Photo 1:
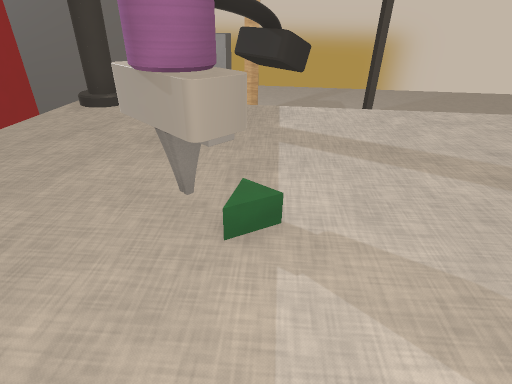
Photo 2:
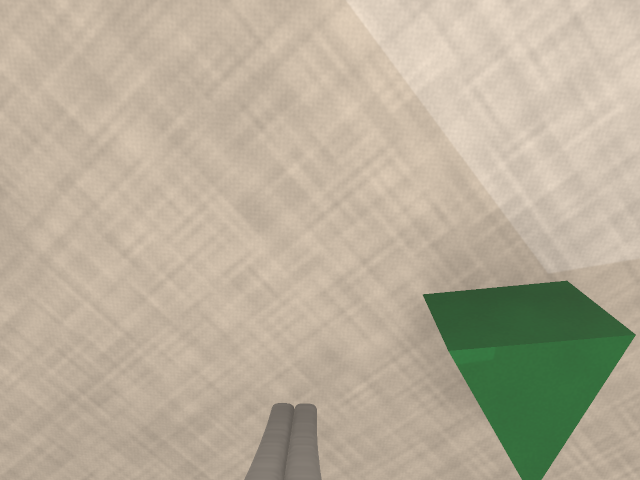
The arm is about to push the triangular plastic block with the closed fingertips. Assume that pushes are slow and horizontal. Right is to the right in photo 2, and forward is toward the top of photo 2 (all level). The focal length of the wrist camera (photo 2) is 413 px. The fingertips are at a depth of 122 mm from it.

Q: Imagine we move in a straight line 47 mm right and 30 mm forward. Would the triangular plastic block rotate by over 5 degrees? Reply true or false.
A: true

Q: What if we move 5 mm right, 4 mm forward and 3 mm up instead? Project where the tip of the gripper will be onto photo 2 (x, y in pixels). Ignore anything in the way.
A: (309, 408)

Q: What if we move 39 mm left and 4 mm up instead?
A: (159, 418)

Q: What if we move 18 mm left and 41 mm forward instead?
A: (224, 285)
